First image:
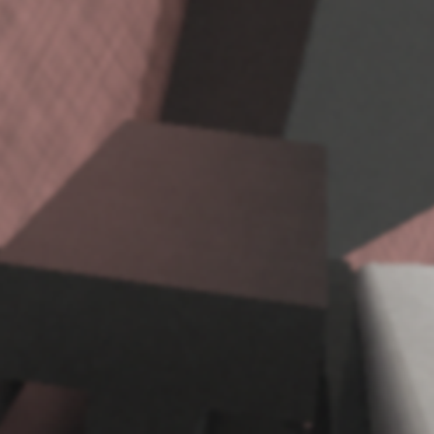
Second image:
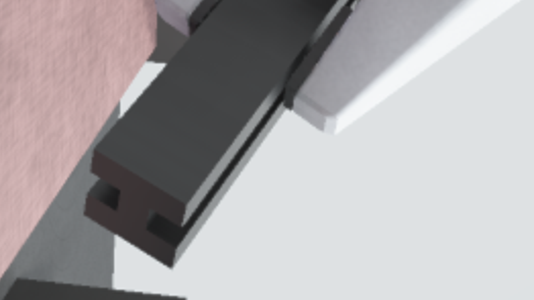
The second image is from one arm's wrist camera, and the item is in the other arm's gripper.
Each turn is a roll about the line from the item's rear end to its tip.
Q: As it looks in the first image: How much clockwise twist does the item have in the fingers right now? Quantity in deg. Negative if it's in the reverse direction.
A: 5
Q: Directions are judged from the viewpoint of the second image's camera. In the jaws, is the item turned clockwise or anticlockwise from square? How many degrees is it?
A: 5° anticlockwise
